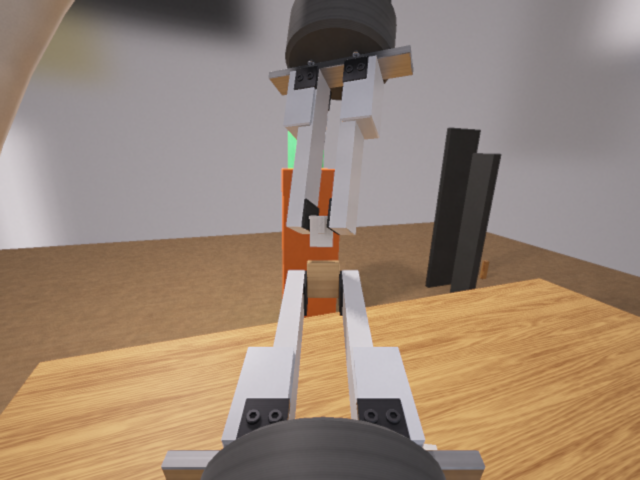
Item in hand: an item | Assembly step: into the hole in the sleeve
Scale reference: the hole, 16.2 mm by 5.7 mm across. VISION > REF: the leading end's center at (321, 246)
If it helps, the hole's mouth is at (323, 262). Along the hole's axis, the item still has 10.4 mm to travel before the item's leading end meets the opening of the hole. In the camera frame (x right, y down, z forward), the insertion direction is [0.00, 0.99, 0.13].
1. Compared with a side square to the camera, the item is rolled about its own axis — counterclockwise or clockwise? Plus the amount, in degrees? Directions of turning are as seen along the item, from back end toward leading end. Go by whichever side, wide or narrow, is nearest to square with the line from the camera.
5 degrees clockwise
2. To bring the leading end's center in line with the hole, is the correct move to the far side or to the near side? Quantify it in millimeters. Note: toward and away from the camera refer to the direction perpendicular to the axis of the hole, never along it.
Can't tell exactly from this view: somewhere between 9.0 mm to the near side and 6.0 mm to the far side. I'd look again from closer, or from another side.
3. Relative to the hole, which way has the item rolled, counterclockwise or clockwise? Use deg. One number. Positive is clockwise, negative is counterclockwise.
+4
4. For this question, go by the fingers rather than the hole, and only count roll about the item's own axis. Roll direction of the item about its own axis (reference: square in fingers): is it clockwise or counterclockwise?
Counterclockwise
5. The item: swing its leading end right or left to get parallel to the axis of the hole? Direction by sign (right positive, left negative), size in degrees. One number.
0
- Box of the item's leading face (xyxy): [310, 245, 332, 247]
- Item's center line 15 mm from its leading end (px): (321, 224)
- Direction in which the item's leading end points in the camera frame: [-0.01, 0.99, 0.17]
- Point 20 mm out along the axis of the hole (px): (323, 233)
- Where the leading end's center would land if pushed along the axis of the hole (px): (321, 260)
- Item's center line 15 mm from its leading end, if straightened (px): (321, 224)
